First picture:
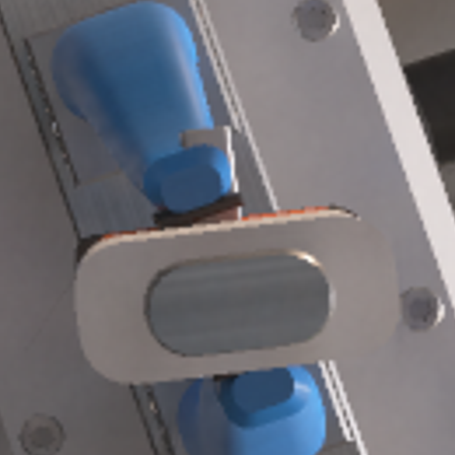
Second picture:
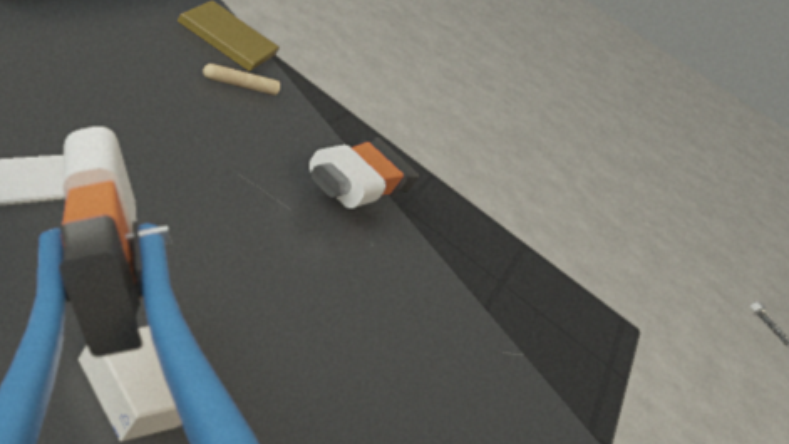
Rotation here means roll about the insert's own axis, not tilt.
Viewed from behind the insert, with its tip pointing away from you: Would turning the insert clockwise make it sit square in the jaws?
yes

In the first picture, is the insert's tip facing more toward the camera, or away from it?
toward

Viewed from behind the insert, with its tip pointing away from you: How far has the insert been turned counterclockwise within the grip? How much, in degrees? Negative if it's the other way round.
12

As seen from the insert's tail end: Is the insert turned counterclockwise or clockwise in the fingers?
counterclockwise
